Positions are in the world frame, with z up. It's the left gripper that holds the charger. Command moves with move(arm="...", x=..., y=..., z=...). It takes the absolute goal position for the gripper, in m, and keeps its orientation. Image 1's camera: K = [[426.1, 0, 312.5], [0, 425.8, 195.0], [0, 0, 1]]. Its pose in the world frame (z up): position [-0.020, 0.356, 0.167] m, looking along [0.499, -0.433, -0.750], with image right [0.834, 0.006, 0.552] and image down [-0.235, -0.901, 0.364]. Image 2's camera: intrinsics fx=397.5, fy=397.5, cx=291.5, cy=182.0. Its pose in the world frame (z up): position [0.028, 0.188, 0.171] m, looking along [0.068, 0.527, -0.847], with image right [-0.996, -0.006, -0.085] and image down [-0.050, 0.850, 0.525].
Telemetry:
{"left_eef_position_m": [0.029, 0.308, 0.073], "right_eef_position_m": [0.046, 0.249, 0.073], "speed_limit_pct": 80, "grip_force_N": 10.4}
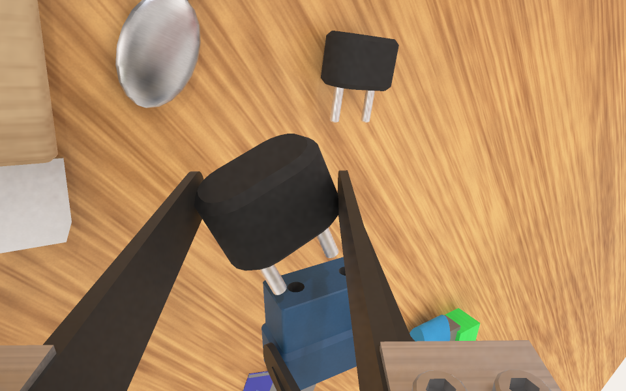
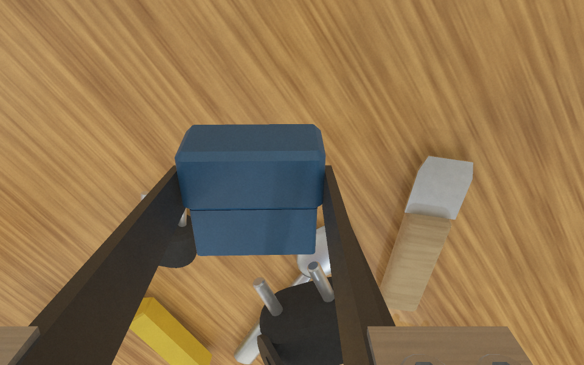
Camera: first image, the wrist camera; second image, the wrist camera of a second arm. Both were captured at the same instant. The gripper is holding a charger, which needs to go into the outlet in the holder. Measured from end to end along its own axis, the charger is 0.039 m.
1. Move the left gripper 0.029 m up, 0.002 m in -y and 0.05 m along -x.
move(arm="left", x=-0.021, y=0.306, z=0.102)

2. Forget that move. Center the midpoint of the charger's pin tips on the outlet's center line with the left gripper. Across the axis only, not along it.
move(arm="left", x=0.038, y=0.308, z=0.068)
